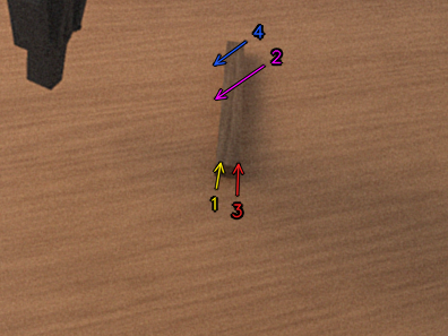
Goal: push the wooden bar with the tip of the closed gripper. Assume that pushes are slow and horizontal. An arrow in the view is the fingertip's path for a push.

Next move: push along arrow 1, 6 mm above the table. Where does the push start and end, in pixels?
From (216, 188) to (220, 163)

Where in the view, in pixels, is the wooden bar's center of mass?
(231, 99)

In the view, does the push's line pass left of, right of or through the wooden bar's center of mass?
Through it

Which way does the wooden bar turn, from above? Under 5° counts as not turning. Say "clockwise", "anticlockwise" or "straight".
straight
